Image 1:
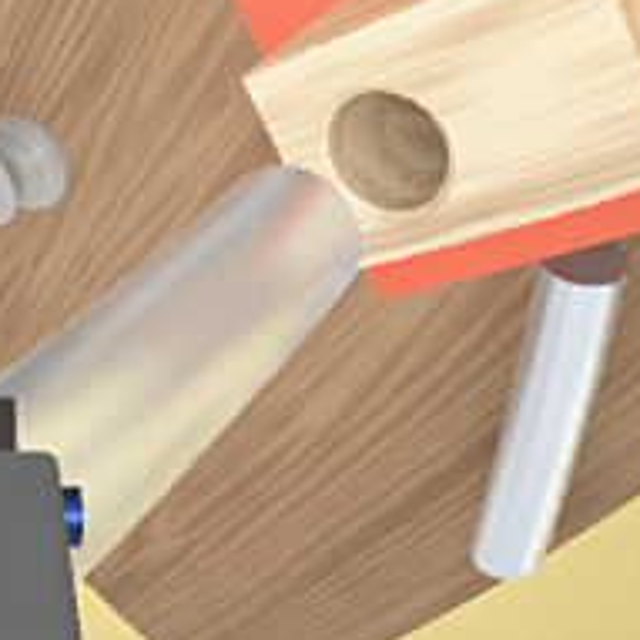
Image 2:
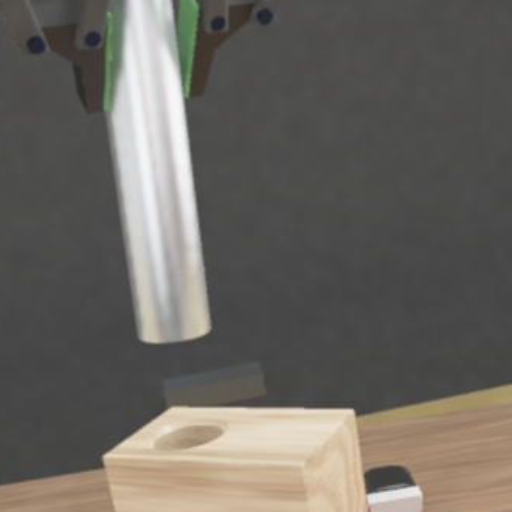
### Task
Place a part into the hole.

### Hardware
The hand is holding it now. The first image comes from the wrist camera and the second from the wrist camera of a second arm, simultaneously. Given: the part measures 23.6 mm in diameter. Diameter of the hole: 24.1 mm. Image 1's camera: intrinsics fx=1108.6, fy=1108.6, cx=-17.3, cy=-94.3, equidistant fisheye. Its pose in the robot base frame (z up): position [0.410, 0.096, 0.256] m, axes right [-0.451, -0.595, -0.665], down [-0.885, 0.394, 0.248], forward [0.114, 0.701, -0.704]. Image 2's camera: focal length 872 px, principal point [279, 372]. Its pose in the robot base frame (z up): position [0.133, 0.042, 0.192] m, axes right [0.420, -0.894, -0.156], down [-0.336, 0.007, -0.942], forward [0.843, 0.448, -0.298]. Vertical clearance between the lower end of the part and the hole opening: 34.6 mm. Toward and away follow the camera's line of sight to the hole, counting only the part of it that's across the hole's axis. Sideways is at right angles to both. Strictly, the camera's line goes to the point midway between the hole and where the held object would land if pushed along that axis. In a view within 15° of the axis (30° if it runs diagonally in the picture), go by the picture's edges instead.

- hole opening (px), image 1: [382, 157]
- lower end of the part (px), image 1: [291, 234]
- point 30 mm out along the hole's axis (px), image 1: [307, 237]
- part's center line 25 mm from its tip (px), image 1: [212, 313]
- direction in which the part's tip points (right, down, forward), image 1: [0.64, -0.20, 0.74]
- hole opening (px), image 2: [187, 433]
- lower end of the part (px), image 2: [174, 332]
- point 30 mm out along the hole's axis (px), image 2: [170, 348]
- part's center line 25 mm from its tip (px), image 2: [164, 256]
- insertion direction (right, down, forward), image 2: [0.16, 0.94, 0.30]
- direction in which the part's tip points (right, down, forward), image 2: [0.09, 0.95, 0.31]
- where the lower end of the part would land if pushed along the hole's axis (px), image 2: [194, 430]
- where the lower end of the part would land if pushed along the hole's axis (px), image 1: [380, 141]
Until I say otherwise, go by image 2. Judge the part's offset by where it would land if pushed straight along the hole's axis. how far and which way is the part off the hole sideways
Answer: 2.4 mm right
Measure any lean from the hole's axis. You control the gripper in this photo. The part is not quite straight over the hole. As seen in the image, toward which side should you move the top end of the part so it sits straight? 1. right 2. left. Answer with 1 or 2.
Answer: 2
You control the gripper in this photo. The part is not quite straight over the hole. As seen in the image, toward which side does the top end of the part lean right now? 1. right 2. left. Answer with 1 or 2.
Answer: 1
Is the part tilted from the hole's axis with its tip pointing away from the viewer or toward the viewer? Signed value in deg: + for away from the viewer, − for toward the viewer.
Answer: 1
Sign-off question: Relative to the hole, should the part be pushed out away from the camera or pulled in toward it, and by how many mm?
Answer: In toward the camera, 1.8 mm
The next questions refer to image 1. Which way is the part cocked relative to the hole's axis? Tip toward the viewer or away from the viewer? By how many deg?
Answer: 4 deg away
